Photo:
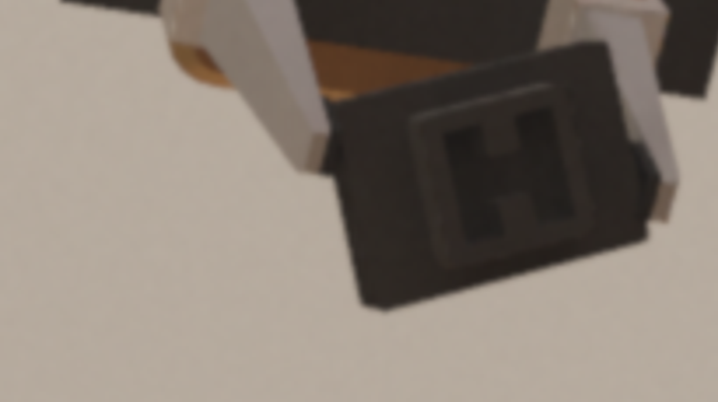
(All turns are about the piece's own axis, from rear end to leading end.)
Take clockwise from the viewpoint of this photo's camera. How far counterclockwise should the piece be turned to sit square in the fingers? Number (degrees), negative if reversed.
-22
